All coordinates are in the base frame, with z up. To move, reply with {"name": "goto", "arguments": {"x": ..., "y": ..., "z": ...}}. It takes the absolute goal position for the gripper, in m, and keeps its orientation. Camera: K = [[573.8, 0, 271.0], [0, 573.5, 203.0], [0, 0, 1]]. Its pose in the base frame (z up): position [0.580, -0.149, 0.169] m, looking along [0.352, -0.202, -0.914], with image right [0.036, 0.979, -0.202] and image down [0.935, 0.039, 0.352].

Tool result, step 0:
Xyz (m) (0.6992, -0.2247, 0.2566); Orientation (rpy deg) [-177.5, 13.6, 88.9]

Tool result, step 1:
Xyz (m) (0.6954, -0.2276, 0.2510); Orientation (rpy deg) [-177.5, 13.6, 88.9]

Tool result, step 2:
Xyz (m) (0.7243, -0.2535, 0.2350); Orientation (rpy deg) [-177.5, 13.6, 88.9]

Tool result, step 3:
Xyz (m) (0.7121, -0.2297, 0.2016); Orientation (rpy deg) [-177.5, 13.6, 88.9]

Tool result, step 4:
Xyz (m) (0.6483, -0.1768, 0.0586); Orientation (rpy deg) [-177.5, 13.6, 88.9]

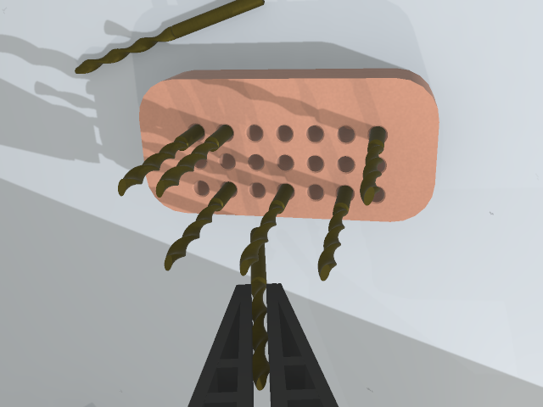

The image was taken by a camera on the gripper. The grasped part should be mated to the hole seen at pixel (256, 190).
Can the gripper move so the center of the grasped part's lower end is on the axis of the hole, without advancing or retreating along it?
{"name": "goto", "arguments": {"x": 0.6364, "y": -0.1770, "z": 0.0586}}
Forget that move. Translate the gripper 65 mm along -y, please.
{"name": "goto", "arguments": {"x": 0.6483, "y": -0.2418, "z": 0.0586}}
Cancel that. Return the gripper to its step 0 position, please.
{"name": "goto", "arguments": {"x": 0.6992, "y": -0.2247, "z": 0.2566}}
